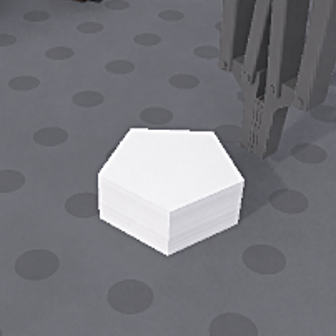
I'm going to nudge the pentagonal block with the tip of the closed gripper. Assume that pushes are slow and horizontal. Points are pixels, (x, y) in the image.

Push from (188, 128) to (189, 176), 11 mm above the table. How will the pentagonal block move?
It slides, and turns clockwise by about 25° (seen from above).
